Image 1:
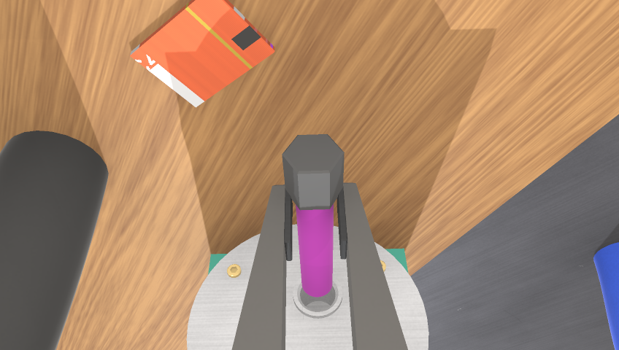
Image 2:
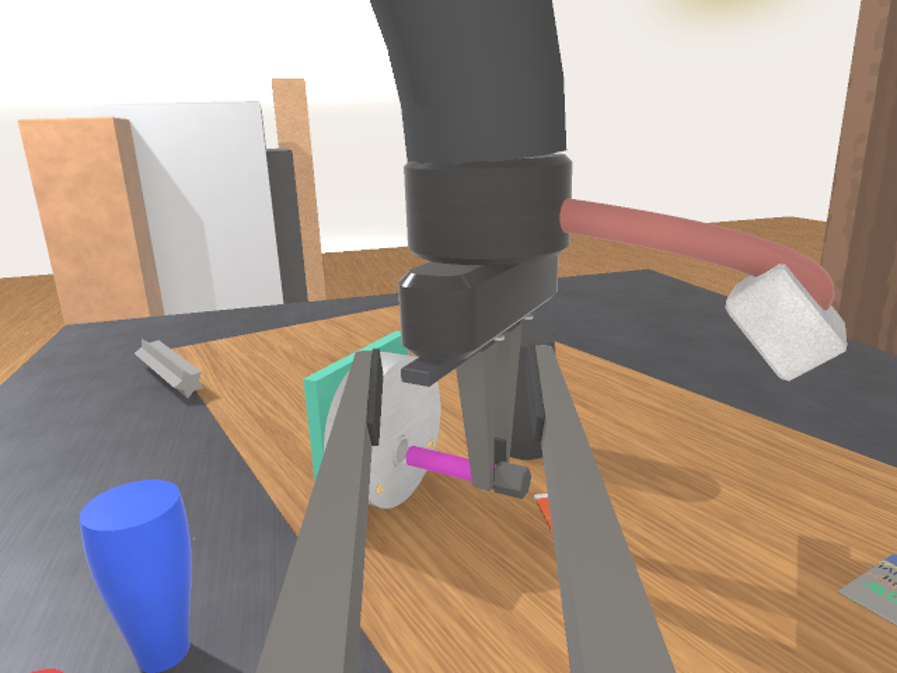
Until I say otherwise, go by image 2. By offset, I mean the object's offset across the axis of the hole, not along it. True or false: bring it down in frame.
False

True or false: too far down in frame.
True

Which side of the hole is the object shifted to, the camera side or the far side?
The far side, 0.8 mm.

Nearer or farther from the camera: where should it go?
nearer
